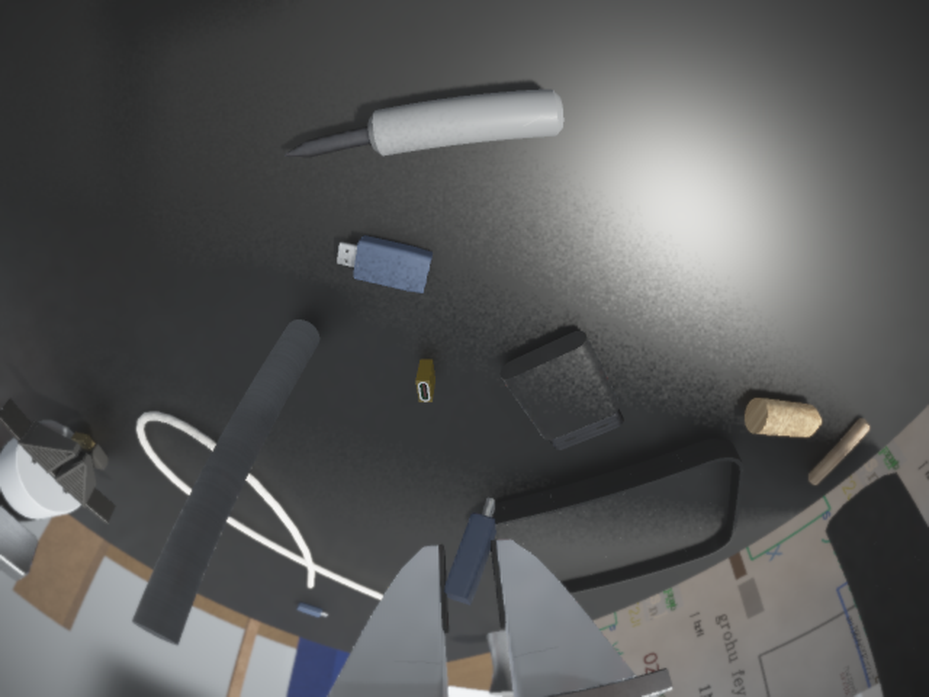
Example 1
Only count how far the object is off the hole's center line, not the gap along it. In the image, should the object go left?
Yes

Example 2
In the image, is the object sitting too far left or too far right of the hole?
Right

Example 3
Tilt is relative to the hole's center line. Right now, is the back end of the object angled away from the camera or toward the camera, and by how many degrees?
Away from the camera, 15 degrees

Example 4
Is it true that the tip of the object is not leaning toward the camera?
No

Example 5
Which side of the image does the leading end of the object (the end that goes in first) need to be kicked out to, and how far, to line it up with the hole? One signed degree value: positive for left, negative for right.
15°

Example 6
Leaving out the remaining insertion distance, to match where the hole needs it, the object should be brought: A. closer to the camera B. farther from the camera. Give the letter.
A

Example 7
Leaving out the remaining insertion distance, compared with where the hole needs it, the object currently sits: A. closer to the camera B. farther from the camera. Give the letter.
B

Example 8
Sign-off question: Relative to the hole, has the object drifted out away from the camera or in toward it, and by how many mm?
Out away from the camera, 3.1 mm
